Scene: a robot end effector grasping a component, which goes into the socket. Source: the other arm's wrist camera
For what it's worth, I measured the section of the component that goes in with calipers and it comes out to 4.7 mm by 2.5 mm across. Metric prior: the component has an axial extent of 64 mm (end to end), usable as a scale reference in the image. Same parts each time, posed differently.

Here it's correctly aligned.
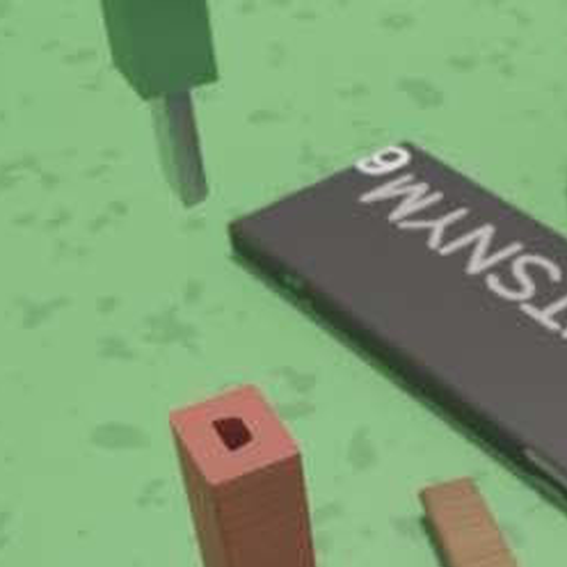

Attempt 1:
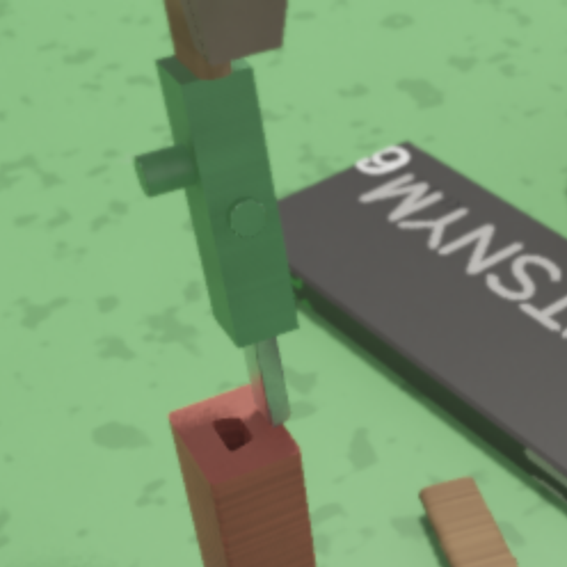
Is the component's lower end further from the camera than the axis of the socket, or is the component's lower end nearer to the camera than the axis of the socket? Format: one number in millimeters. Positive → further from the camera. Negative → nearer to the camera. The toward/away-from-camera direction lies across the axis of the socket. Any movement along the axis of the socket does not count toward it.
1.0
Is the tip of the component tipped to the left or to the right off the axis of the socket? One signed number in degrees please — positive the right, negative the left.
2.2
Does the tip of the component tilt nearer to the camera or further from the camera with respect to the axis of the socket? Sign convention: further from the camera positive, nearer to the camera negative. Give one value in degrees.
-6.8
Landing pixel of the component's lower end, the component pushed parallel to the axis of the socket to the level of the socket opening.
(275, 418)
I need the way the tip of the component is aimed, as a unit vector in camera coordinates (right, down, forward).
[0.06, 0.74, 0.67]

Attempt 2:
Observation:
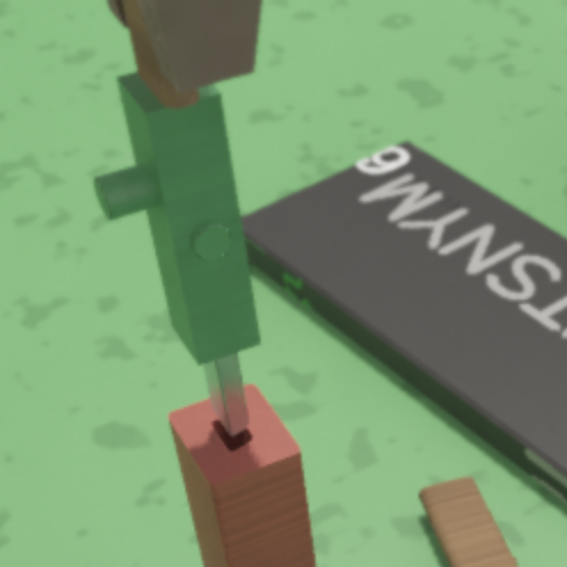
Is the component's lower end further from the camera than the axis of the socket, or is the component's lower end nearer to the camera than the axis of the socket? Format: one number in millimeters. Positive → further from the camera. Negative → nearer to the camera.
0.1
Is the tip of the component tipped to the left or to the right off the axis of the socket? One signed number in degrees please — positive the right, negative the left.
0.3
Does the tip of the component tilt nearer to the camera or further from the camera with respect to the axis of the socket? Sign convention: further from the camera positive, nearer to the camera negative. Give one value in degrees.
-0.1
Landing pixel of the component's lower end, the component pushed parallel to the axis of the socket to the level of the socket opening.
(234, 431)
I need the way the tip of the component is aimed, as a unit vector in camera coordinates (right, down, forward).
[0.00, 0.67, 0.74]

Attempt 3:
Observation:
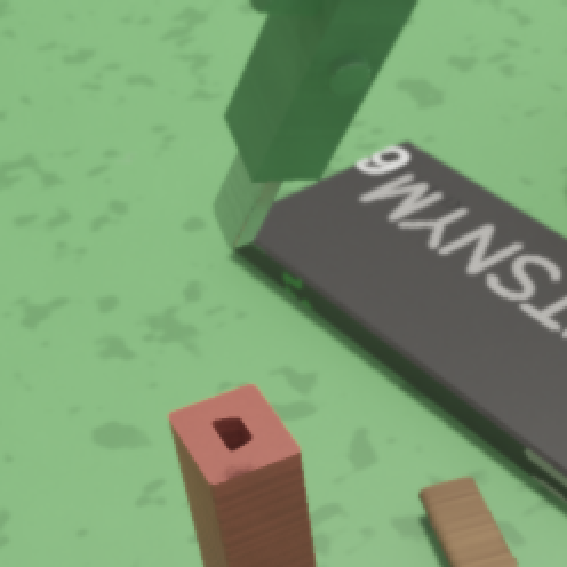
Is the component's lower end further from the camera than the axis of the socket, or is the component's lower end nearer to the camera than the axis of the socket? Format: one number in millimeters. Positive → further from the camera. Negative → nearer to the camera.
0.9
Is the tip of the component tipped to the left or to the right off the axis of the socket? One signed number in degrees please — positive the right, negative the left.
-22.8
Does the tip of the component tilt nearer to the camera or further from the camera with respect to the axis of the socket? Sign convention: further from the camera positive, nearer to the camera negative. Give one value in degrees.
19.9
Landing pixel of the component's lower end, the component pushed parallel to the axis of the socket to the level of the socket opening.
(262, 421)
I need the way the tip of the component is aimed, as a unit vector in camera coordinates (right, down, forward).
[-0.45, 0.42, 0.79]

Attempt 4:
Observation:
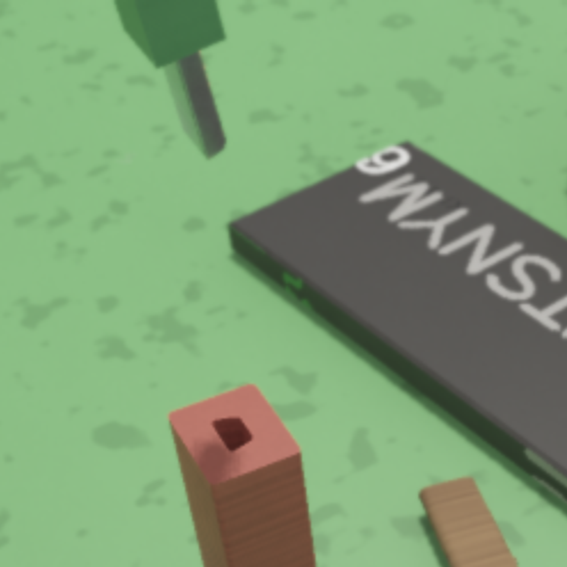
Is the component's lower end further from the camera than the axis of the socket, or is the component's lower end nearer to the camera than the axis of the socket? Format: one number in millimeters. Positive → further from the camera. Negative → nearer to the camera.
6.7
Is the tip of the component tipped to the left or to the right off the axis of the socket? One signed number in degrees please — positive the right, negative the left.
6.3
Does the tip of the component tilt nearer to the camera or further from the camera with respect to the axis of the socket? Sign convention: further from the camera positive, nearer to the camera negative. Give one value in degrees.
6.7
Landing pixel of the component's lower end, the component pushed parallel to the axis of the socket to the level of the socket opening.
(249, 384)
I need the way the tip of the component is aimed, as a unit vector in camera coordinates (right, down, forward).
[0.08, 0.56, 0.83]

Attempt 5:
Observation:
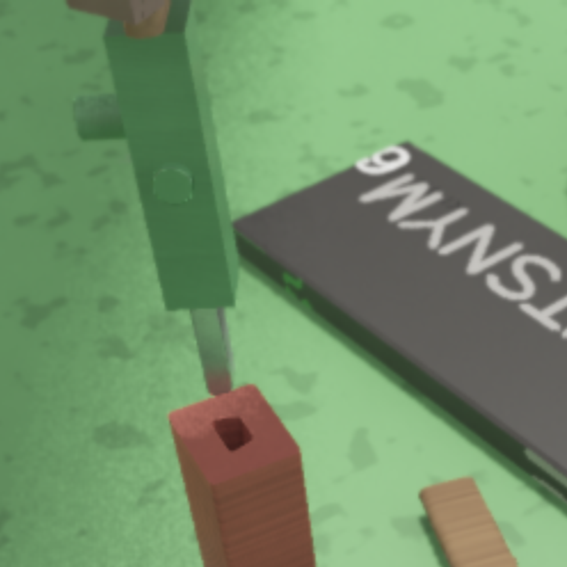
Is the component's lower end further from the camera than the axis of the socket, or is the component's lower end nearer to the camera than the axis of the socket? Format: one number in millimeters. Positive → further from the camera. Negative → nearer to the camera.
1.4
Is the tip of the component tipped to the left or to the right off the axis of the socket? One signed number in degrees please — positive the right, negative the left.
0.6
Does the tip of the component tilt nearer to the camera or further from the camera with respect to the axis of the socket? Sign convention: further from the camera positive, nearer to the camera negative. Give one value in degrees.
-3.6
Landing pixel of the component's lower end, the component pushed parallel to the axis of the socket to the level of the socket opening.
(230, 422)
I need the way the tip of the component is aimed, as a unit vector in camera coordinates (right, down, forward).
[0.02, 0.71, 0.70]

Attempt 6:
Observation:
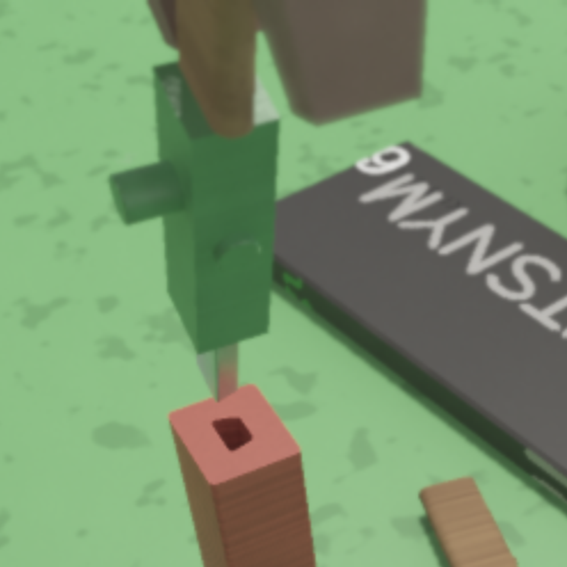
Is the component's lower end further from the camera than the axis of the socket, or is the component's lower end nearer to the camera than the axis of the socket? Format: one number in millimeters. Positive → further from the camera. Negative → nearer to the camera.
-5.8
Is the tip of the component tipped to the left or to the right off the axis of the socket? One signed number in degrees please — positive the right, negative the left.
-5.5
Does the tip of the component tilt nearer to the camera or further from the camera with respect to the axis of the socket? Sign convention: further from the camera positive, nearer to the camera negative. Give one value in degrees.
18.8
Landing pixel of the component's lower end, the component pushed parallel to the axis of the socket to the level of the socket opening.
(236, 473)
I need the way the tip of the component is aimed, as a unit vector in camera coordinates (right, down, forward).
[-0.18, 0.42, 0.89]

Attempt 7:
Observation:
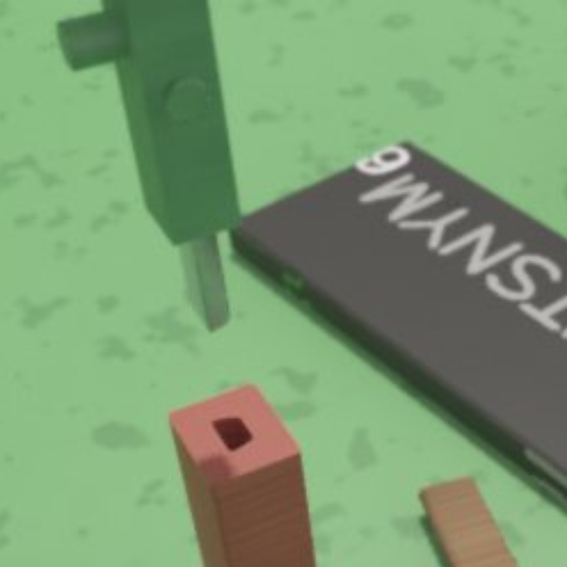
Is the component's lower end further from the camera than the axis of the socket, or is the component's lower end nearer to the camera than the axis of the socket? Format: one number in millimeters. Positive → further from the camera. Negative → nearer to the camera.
0.0
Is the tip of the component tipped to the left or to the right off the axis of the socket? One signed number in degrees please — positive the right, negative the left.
-0.1
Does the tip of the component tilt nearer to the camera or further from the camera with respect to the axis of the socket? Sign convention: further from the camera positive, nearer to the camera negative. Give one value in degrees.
0.1
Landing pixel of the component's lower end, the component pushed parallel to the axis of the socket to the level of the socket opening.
(233, 432)
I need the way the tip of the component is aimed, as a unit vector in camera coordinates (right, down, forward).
[-0.01, 0.67, 0.74]
